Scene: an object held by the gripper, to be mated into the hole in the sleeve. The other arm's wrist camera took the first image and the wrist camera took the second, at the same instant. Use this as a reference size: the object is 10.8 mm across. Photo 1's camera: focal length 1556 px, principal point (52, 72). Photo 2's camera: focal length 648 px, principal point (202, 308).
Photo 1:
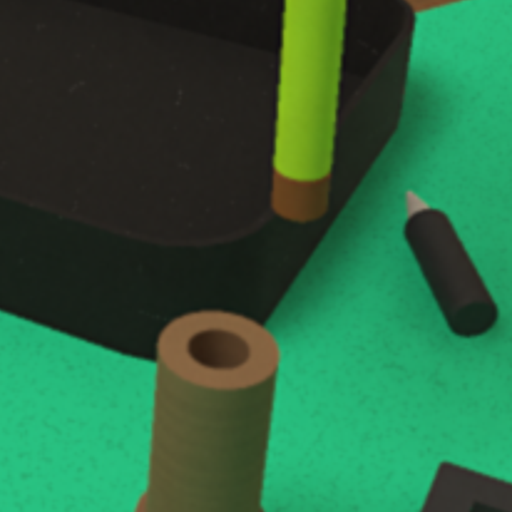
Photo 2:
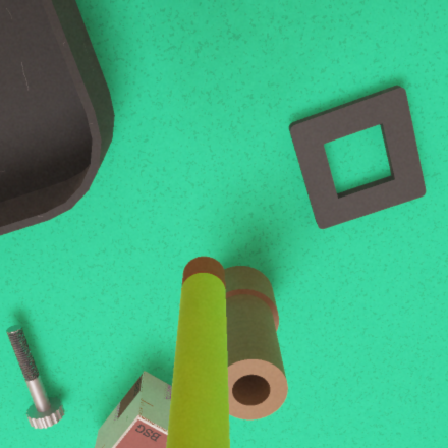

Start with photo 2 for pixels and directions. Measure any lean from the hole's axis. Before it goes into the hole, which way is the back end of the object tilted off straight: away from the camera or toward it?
The back end is tilted 2° away from the camera.
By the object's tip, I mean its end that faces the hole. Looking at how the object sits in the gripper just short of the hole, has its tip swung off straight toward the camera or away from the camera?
Its tip has swung 2° toward the camera.
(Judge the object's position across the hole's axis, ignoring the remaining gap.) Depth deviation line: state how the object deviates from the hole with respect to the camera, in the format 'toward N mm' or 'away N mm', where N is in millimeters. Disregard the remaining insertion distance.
toward 41.1 mm
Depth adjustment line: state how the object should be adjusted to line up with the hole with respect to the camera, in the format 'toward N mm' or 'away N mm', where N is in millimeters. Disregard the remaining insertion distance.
away 41.1 mm
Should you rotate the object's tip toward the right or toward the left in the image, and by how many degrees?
Toward the left, 2°
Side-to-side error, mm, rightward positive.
-10.1 mm
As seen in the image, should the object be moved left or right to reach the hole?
Right
